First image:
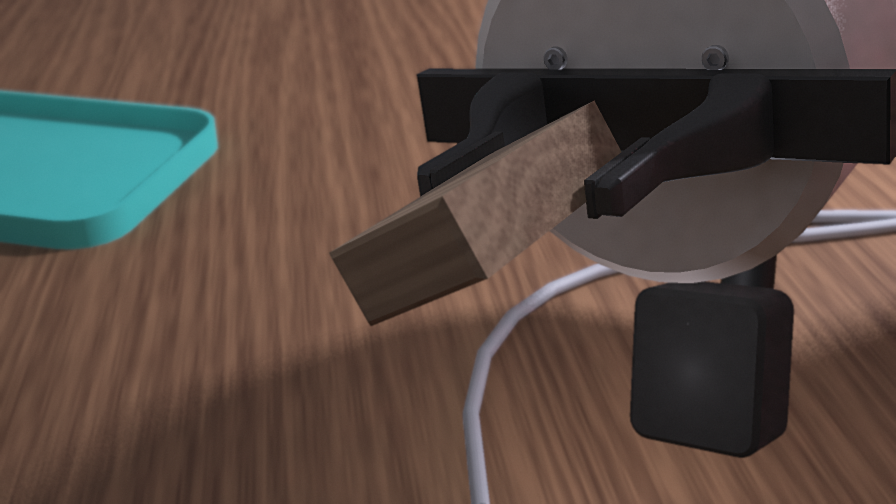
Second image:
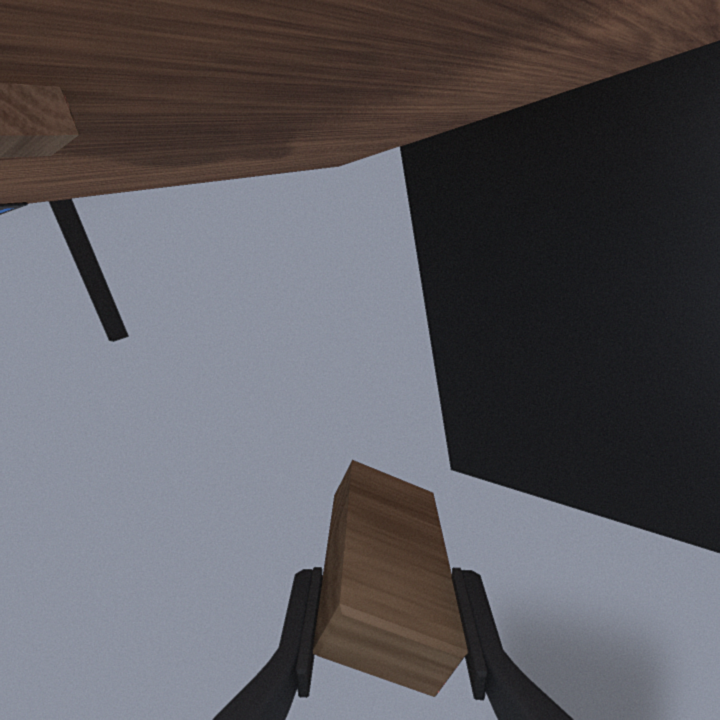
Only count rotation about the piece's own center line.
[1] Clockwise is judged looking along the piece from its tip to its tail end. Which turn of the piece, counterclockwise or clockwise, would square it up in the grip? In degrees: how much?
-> 25° clockwise
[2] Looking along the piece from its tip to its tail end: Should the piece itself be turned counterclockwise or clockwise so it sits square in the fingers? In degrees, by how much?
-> 25° clockwise
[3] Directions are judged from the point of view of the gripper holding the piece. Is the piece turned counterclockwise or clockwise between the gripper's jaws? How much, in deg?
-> 25° clockwise
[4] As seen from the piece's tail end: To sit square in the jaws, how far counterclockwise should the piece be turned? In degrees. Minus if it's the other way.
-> +25
